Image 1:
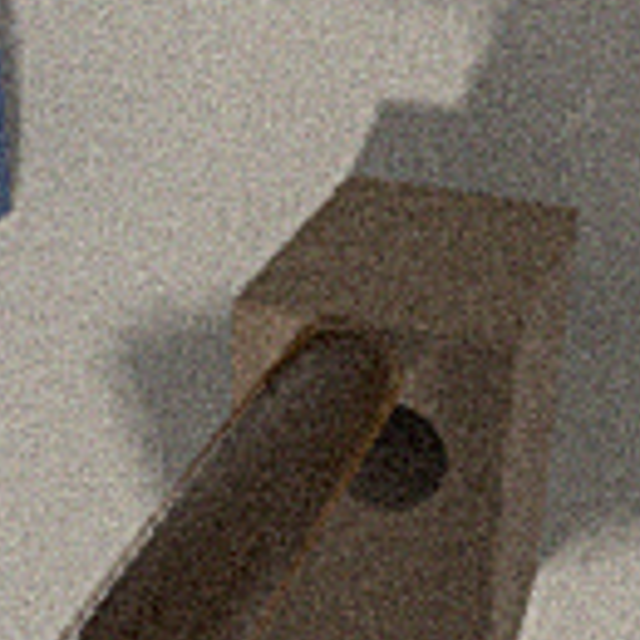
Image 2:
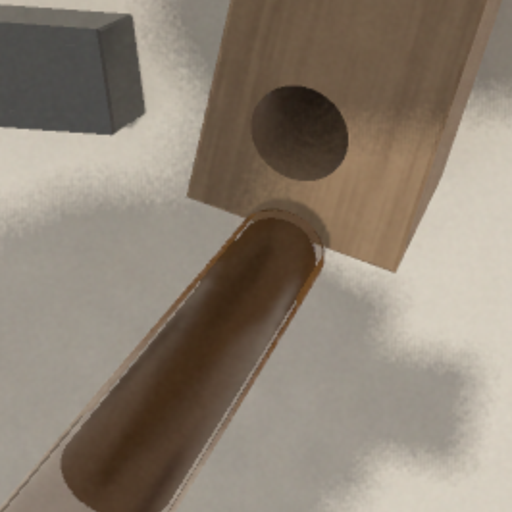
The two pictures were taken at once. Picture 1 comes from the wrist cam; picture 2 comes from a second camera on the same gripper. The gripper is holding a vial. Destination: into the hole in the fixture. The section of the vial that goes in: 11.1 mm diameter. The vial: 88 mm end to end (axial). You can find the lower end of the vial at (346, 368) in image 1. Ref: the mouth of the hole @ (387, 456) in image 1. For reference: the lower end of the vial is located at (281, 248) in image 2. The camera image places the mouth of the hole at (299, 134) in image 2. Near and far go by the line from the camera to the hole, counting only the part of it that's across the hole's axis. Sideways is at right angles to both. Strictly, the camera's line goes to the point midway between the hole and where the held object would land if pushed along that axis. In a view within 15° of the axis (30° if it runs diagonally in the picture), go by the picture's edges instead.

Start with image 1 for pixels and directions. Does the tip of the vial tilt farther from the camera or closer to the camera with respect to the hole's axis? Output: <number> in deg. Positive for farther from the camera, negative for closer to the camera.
1
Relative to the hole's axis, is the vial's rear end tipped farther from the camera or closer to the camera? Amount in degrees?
Closer, 1°
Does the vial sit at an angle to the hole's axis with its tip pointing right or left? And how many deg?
Right, 1°
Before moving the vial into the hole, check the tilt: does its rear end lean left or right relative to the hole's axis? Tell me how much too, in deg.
Left, 1°
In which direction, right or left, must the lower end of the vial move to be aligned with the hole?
Right
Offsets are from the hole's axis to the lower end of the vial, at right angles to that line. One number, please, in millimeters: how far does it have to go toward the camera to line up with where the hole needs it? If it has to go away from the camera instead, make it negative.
-10.0 mm
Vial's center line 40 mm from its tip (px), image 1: (189, 597)
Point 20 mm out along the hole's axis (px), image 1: (331, 563)
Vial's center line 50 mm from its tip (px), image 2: (110, 486)
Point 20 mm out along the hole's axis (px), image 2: (249, 185)
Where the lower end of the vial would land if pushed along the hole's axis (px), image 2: (297, 228)
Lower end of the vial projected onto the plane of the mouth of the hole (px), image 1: (366, 338)
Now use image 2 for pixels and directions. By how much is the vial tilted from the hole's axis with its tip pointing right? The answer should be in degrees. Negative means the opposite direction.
0
